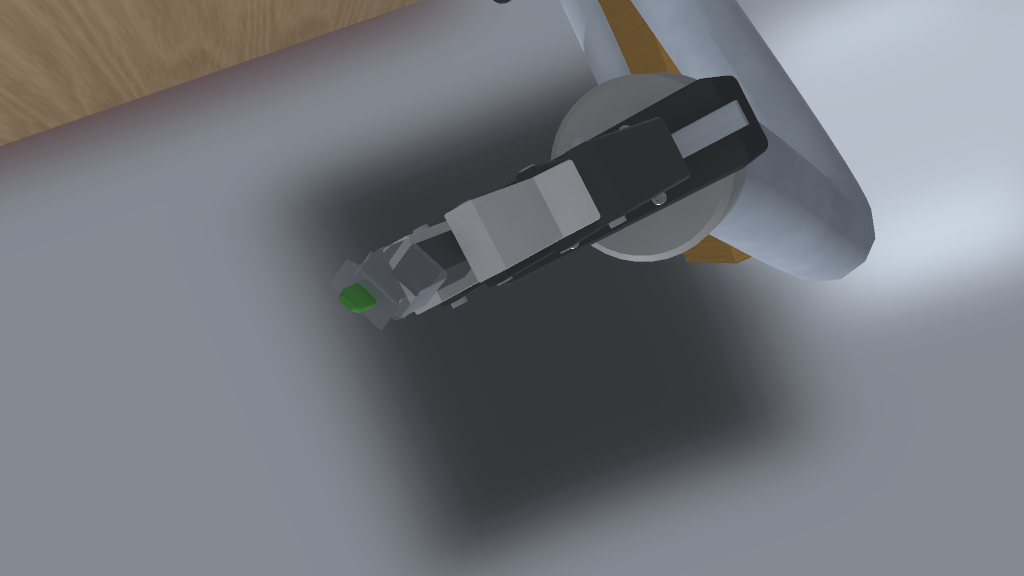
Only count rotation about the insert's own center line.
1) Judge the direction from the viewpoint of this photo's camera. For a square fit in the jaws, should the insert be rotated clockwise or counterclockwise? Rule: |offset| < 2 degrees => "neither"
Clockwise
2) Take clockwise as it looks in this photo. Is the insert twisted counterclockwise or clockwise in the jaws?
Counterclockwise
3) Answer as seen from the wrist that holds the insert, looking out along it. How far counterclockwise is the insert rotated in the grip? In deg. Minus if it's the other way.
-23
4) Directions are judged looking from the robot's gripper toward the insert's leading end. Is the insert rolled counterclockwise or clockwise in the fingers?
Clockwise
